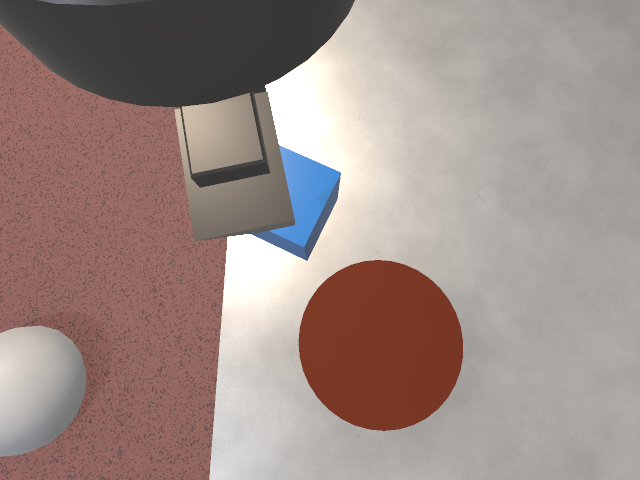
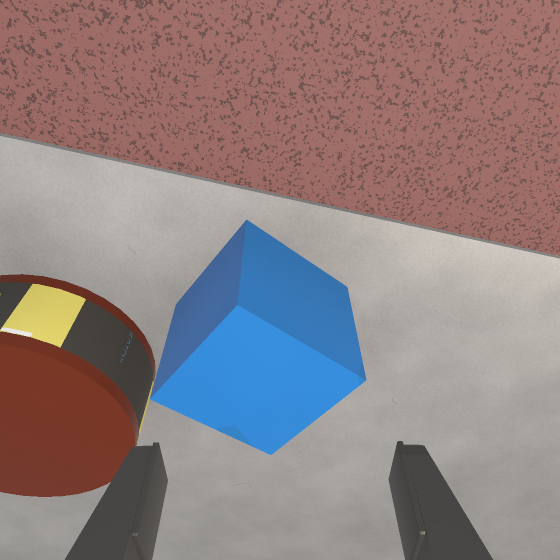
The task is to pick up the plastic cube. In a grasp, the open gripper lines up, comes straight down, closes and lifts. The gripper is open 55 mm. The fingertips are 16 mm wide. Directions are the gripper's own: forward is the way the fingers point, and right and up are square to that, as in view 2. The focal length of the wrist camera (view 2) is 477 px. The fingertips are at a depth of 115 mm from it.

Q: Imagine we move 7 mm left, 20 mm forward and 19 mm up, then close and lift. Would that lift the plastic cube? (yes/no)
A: no

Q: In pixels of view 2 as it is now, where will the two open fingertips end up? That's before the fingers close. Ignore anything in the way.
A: (142, 346) and (360, 345)

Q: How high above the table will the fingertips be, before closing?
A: 53 mm

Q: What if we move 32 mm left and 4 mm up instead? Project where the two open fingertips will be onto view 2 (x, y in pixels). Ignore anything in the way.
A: (24, 452) and (257, 450)

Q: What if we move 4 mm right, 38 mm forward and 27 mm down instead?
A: (209, 408) and (372, 407)

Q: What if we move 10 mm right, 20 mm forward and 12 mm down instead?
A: (218, 423) and (408, 423)
